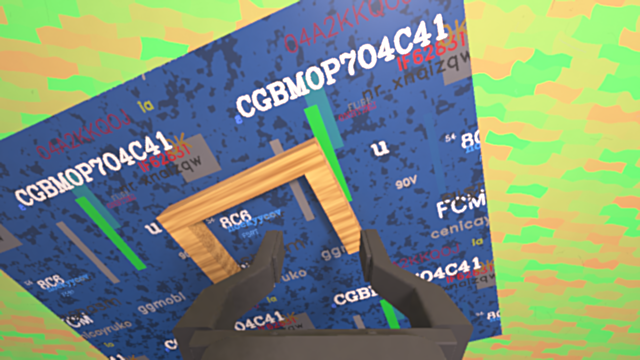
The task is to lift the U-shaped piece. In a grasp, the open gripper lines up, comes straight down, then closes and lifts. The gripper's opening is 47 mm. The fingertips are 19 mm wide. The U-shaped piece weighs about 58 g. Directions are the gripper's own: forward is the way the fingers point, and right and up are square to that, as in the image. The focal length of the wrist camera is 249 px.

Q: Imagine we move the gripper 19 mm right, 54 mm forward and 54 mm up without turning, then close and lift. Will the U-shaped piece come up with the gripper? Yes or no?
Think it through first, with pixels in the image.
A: Open fingertips: (314, 134) and (378, 134)
Their height above the table: 8 mm
Way in: a finger hits the U-shaped piece at (311, 150).
Answer: No

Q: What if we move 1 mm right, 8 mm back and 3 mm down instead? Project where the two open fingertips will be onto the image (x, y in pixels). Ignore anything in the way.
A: (283, 255) and (362, 254)

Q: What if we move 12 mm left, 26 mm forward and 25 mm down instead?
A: (274, 247) and (336, 246)
